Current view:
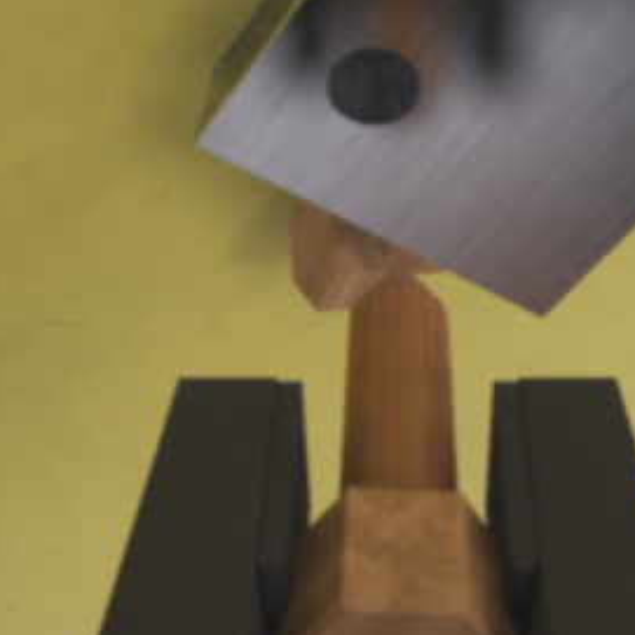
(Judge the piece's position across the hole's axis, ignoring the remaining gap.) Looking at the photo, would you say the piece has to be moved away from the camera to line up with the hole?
No
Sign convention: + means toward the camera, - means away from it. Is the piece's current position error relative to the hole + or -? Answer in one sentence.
The error is -.
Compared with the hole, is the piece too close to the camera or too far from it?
Too far
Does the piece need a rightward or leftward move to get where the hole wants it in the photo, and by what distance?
Leftward, 3.3 mm
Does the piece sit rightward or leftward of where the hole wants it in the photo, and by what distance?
Rightward, 3.3 mm
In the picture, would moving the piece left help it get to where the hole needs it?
Yes
